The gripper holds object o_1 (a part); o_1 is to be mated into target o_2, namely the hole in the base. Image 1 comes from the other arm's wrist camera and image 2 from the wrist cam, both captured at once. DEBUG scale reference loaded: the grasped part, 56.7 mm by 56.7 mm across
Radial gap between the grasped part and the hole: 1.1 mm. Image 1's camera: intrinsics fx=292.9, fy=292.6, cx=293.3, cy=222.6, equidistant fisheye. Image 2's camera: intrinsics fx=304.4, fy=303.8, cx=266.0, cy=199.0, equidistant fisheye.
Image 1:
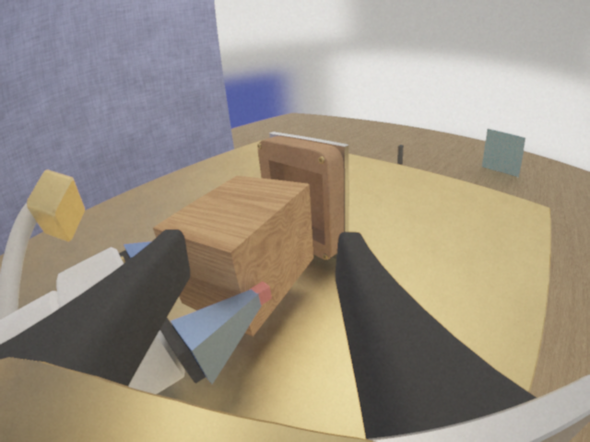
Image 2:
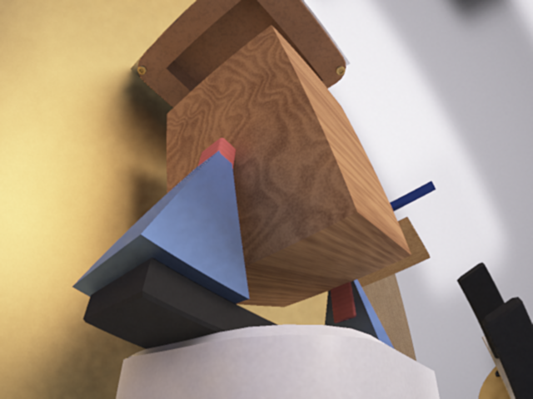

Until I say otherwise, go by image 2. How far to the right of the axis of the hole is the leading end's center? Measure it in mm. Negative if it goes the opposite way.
10

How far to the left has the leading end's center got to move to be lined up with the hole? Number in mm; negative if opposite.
10

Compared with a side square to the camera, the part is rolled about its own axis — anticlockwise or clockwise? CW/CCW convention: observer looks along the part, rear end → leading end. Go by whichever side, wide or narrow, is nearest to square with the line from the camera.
Anticlockwise

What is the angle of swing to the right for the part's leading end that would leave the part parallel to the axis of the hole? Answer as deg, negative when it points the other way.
14

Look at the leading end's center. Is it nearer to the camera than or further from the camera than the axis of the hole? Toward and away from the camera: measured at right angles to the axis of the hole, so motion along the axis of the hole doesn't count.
Further

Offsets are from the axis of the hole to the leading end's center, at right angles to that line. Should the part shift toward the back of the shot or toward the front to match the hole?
Toward the front

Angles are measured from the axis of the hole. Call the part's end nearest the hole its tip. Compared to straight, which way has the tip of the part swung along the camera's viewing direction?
Toward the camera
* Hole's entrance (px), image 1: (296, 201)
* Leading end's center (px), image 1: (274, 216)
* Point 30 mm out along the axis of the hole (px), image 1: (266, 216)
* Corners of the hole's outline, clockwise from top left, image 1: (268, 159), (322, 174), (325, 245), (276, 221)
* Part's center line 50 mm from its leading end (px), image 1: (231, 255)
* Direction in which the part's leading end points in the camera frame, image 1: [0.47, -0.47, 0.75]
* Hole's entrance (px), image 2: (243, 71)
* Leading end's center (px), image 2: (259, 107)
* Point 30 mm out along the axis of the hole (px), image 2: (238, 95)
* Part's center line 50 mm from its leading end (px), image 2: (286, 202)
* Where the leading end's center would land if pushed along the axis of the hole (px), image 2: (261, 82)
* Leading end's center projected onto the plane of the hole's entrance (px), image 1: (304, 201)
